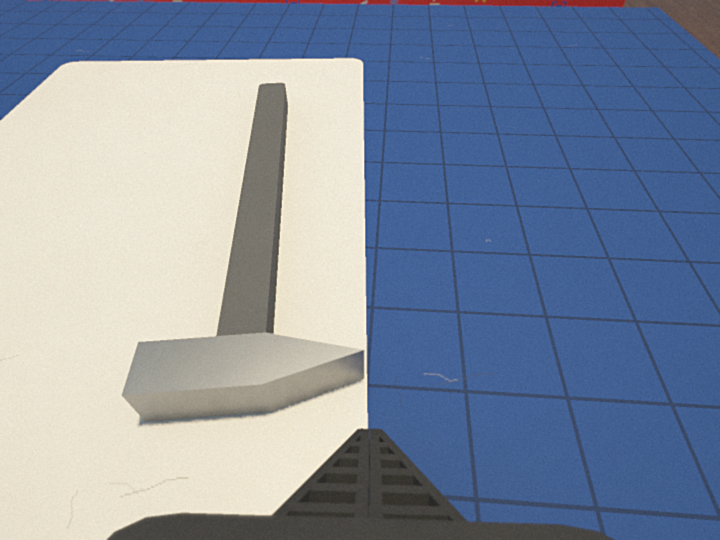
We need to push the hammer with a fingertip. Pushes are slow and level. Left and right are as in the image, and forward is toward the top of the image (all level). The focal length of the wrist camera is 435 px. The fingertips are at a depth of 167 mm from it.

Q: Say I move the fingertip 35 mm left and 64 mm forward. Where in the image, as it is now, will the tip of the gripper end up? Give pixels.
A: (295, 308)

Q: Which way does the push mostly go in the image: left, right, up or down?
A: up

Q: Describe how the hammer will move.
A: It slides, and turns counterclockwise by about 40° (seen from above).

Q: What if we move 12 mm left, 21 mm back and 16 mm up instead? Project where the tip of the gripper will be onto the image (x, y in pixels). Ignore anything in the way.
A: (332, 487)
